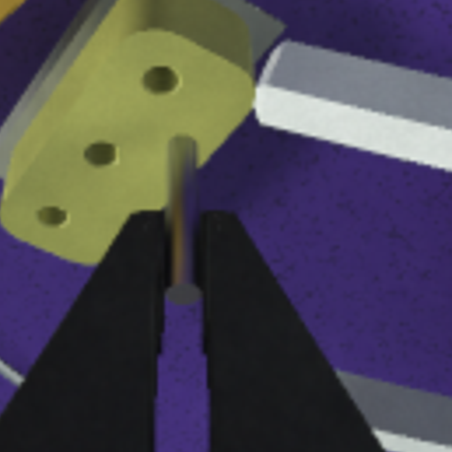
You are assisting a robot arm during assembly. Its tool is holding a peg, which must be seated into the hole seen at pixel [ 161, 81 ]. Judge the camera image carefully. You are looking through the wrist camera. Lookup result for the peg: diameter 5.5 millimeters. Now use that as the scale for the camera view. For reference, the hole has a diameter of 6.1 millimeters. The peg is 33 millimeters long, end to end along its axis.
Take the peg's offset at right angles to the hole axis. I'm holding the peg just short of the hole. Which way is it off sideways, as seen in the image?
Right.
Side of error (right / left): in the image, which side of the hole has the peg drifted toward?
Right
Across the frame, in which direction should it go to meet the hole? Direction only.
left
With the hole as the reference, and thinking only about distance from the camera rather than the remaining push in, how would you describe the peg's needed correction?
Closer to the camera
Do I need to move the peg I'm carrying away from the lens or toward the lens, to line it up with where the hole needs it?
I need to move it toward the lens.
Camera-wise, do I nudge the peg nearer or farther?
nearer
